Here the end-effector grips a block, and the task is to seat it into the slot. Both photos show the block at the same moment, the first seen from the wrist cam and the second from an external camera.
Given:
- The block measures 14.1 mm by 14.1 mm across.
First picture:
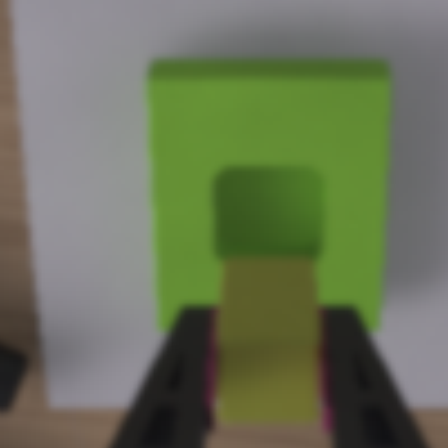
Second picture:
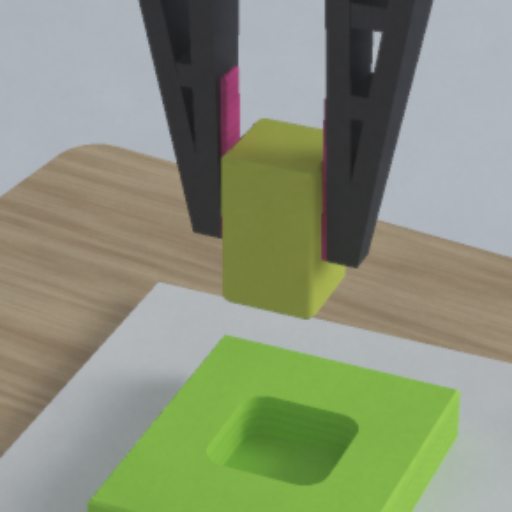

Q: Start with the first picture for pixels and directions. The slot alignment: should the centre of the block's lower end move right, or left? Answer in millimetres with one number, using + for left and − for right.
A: 0.0
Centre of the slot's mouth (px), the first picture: [268, 217]
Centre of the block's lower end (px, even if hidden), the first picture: [268, 297]
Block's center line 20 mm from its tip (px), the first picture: [268, 371]
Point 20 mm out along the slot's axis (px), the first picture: [268, 275]
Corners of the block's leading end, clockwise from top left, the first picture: [225, 260], [311, 260], [310, 332], [227, 332]
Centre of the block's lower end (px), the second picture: [284, 288]
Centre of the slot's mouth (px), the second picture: [283, 439]
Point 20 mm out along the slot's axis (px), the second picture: [284, 327]
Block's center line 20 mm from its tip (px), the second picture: [285, 166]
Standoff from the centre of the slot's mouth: 26.5 mm
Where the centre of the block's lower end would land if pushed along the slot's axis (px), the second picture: [283, 439]
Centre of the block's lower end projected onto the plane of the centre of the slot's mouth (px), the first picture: [268, 217]
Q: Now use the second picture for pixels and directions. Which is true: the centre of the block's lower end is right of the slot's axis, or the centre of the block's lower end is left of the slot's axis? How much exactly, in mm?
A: 0.0 mm
